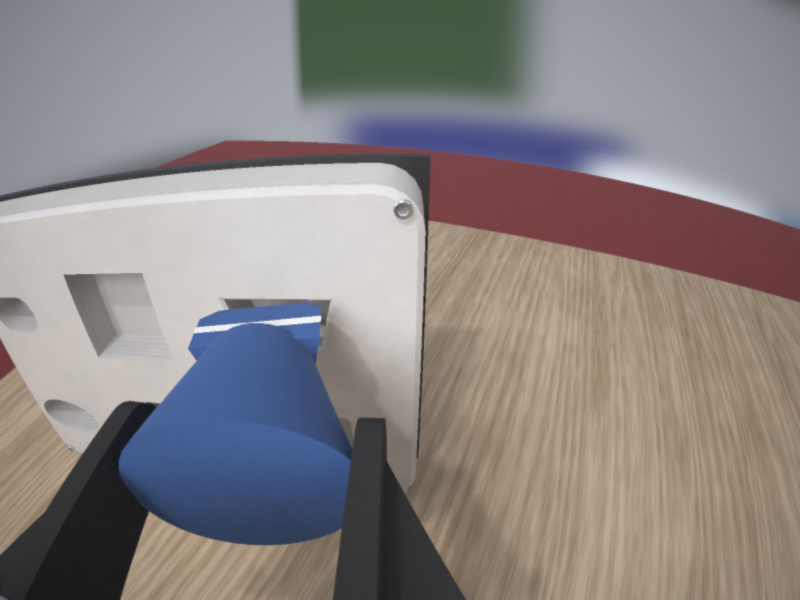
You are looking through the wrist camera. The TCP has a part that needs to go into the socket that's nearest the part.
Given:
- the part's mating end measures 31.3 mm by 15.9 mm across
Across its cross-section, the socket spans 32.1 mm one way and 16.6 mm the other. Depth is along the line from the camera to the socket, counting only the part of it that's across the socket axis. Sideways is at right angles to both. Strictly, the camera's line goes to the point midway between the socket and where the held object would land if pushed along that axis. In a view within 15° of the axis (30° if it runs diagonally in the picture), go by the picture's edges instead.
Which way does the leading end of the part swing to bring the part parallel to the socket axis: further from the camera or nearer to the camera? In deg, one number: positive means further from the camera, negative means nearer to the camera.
-5

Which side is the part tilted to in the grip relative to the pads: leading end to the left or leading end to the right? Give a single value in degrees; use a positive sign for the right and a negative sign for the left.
-9

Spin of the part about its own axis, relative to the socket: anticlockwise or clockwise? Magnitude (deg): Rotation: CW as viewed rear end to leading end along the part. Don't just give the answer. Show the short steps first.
Across its leading end, its midline runs from (225, 329) to (310, 321)
Matched to the socket, that would run from (225, 328) to (310, 322)
So it's rolled about 1° anticlockwise
Answer: 1° anticlockwise

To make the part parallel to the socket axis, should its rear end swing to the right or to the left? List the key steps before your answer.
Leading end at (267, 325)
50 mm back along its center line: (241, 486)
If it were straight, that would be at (203, 484)
The difference has a component of 35.9 px to the right
At about 5.45 px/mm, that's 35.9 / 5.45 = 6.6 mm
Its rear end leans asin(6.6 / 50) = 8° that way, so its leading end points to the left
Answer: left

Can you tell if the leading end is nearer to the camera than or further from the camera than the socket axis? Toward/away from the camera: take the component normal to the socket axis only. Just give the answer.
nearer

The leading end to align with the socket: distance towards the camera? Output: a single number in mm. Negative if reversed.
-5.7

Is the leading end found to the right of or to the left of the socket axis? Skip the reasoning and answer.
left

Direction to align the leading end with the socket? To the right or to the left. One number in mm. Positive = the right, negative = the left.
2.9
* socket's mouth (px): (278, 325)
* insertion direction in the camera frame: [0.02, -0.55, 0.84]
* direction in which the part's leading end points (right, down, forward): [-0.13, -0.53, 0.84]
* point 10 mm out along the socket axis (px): (269, 347)
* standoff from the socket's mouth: 8.8 mm
